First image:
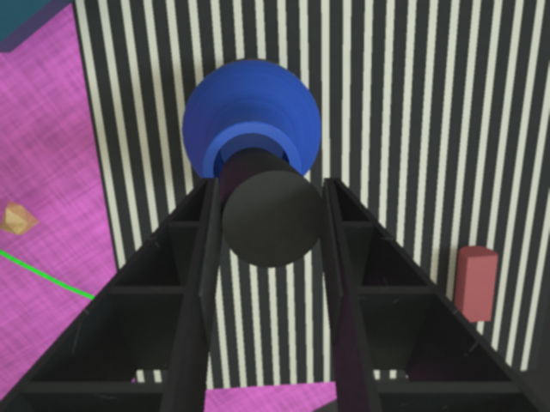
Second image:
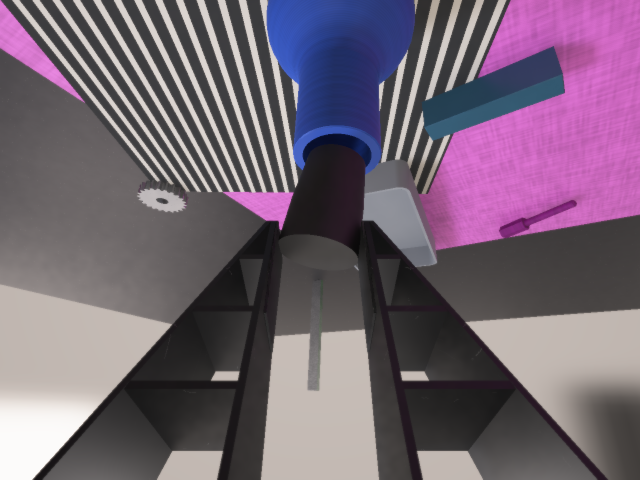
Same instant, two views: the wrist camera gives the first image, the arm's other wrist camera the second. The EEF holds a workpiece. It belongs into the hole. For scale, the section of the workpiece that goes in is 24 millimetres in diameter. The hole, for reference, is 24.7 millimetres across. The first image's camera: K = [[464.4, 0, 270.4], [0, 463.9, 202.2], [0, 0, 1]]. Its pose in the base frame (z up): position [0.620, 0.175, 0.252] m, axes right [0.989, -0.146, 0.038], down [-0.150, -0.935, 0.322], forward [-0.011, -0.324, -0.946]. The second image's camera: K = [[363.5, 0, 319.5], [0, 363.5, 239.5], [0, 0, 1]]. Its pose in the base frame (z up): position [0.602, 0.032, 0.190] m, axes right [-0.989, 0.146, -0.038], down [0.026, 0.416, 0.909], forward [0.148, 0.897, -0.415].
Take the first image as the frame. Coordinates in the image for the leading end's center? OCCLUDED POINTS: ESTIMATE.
(252, 179)
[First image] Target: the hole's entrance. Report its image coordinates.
(251, 171)
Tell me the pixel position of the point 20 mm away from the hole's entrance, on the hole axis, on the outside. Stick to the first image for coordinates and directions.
(251, 189)
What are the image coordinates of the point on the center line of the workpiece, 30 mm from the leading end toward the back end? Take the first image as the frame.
(270, 213)
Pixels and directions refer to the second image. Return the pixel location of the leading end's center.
(336, 164)
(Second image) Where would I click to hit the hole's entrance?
(336, 157)
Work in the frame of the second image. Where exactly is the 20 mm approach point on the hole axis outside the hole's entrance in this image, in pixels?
(335, 205)
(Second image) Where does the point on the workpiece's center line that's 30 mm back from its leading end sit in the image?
(320, 240)
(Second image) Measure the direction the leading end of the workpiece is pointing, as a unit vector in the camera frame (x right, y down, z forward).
[0.19, -0.88, 0.43]
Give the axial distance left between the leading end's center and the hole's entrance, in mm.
4.2 mm
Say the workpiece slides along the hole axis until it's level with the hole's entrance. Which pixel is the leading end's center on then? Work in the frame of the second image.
(336, 154)
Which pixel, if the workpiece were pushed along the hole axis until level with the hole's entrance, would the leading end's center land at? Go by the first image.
(252, 175)
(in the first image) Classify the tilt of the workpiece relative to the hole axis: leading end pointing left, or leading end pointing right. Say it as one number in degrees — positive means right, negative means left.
-8.8
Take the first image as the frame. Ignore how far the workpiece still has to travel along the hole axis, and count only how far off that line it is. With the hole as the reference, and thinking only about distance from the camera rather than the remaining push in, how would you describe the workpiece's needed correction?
Closer to the camera
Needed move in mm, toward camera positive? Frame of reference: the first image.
1.5 mm
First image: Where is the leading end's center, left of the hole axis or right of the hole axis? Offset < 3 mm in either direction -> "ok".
ok
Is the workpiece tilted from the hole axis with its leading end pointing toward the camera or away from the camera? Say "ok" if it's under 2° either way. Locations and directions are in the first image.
ok
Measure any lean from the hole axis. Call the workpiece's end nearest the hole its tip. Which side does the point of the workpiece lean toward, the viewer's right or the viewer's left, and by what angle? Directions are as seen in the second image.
The viewer's right, 8.7°
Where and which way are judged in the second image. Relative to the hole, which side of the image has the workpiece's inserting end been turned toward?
Right
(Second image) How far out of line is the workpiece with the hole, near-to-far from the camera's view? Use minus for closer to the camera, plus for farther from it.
-1.5 mm
